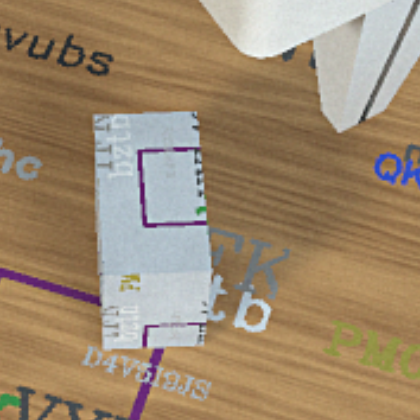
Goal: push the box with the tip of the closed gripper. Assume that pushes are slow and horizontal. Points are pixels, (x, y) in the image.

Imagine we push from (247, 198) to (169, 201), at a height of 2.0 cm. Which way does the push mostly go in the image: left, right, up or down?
left

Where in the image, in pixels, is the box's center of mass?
(149, 231)

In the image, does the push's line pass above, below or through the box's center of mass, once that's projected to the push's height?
Above it

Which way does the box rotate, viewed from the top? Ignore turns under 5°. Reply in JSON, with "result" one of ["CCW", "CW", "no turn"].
{"result": "CCW"}
